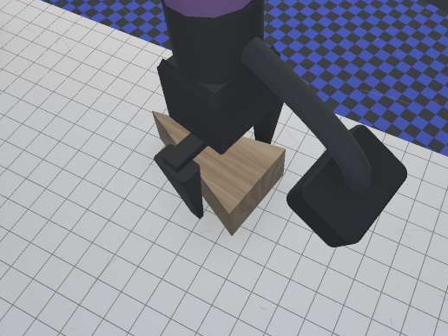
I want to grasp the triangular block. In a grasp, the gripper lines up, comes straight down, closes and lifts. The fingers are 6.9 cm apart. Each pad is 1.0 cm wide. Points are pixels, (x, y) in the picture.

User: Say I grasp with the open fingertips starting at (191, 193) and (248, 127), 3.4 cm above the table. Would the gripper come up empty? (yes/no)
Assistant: no
